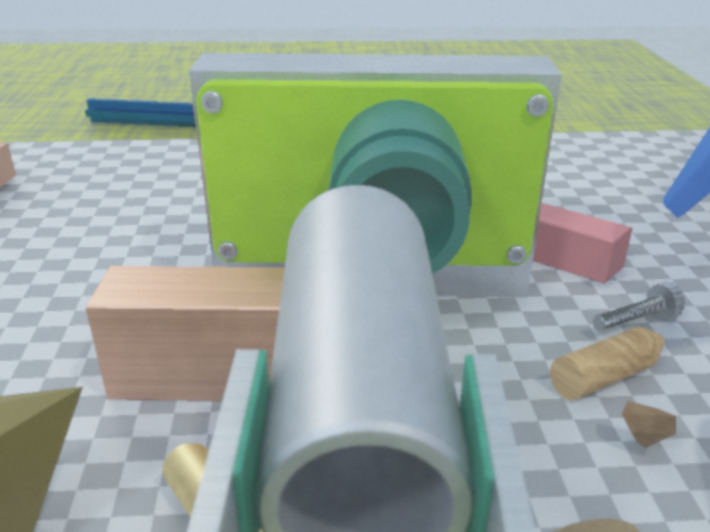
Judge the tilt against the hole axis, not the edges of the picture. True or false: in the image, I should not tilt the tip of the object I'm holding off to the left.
True
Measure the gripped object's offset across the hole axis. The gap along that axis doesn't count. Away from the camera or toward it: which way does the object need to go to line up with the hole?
away
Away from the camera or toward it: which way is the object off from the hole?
toward
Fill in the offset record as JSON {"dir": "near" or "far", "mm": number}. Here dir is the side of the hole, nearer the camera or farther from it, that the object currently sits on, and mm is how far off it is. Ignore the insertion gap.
{"dir": "near", "mm": 17.9}
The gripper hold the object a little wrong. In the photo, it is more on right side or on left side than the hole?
Left side
